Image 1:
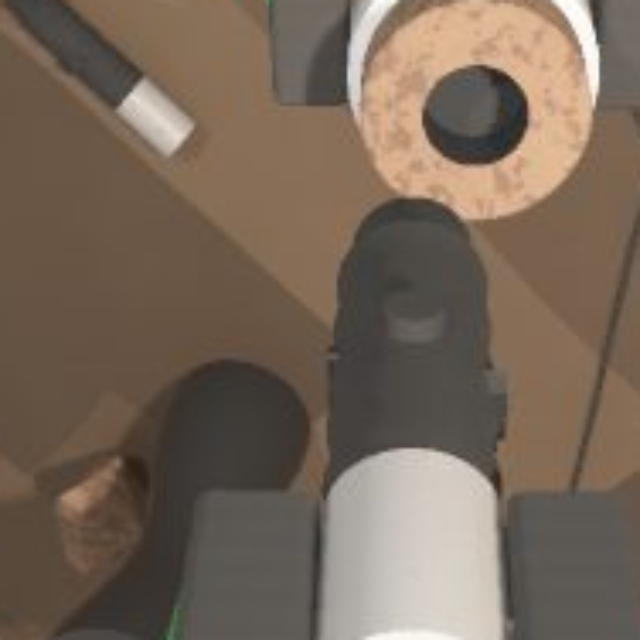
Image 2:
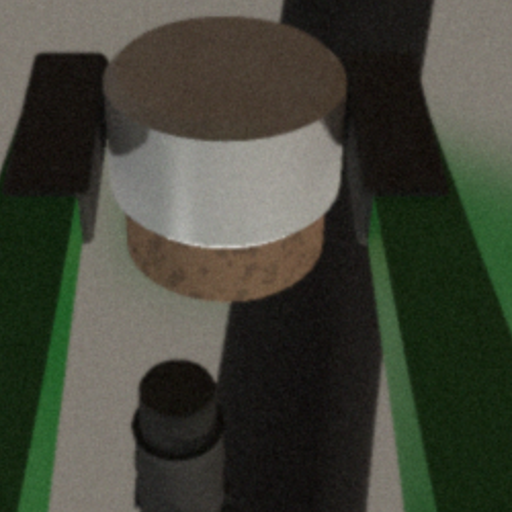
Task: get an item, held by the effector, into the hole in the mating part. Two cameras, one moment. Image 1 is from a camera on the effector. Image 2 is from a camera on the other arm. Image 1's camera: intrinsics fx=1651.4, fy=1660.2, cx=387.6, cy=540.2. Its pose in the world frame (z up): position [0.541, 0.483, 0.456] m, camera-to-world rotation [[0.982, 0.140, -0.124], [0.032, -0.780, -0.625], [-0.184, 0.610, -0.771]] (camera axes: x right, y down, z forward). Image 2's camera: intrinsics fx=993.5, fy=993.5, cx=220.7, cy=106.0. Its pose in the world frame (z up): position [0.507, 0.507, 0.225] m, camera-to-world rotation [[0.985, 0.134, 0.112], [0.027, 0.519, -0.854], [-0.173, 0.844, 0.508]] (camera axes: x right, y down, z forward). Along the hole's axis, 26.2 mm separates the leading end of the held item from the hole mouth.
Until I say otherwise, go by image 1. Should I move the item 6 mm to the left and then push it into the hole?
No. That move goes the wrong way. Move the item 6 mm to the right. Then slide it straight in.

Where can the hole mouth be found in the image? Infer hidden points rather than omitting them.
[475, 116]

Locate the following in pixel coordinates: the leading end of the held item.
[412, 248]

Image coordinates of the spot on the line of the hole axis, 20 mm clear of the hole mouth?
[482, 210]

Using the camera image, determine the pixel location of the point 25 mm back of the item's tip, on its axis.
[412, 407]

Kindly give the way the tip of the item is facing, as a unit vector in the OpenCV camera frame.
[0.01, -0.62, 0.78]

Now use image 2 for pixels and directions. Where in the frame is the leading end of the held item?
[177, 386]

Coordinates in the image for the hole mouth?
[224, 237]

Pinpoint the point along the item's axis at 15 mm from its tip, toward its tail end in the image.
[179, 460]

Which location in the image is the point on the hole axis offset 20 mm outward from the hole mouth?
[224, 356]

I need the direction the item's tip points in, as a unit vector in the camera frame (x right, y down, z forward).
[0.00, -0.85, -0.52]

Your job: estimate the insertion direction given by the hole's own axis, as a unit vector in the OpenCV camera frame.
[0.00, -0.85, -0.52]

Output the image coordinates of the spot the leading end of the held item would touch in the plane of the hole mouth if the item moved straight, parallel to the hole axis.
[172, 234]

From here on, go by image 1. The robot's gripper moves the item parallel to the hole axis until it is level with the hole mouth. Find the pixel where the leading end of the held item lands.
[412, 121]
